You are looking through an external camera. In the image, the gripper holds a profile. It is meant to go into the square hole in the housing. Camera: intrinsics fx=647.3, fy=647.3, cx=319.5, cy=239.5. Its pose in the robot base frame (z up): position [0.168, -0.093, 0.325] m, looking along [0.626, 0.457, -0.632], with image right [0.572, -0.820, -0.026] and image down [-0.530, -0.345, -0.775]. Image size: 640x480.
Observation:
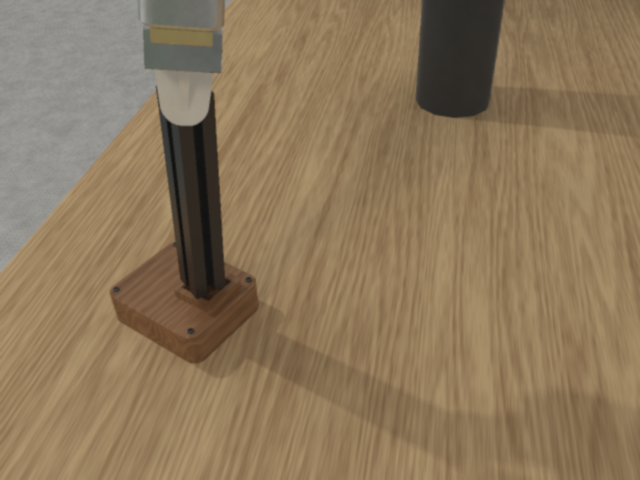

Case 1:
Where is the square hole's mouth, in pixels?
[207, 283]
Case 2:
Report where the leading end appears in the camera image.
[202, 282]
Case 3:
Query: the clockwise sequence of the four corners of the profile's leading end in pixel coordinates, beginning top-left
[180, 279], [208, 266], [225, 285], [196, 299]
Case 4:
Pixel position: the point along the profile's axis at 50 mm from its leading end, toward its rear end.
[197, 221]
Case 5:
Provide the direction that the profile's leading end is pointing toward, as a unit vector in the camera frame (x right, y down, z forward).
[-0.06, 0.73, 0.68]
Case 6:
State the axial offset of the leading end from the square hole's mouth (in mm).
3.4 mm
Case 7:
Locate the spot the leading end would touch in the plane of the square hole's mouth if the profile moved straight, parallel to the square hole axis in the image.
[203, 286]
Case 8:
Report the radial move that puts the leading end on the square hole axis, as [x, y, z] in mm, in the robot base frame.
[3.2, 0.0, 0.0]
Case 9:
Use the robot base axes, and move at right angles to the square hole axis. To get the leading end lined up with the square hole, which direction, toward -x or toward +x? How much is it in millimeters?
+x, 3.2 mm
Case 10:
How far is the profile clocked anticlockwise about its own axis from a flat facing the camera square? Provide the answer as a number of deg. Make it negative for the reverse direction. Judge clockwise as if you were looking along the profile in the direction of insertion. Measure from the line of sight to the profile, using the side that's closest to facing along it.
26
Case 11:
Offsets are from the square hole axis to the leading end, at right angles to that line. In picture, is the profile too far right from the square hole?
No
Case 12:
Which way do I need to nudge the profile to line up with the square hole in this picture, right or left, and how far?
Right, 2.4 mm
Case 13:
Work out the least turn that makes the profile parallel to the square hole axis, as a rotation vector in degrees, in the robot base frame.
[-6, 0, 0]
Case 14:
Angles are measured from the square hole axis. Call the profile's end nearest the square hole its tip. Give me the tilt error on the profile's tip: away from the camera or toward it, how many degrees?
Away from the camera, 5°
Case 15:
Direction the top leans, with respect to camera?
Toward the camera.
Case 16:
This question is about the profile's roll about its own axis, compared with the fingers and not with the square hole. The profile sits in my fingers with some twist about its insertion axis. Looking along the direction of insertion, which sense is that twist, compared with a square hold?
Counterclockwise
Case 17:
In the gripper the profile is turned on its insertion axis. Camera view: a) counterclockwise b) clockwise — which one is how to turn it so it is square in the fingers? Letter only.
b
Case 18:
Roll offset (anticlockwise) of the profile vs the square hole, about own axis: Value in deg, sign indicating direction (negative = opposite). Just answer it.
-18
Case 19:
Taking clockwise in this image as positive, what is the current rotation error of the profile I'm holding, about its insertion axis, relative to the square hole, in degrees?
+18°
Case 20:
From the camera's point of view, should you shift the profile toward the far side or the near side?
The far side
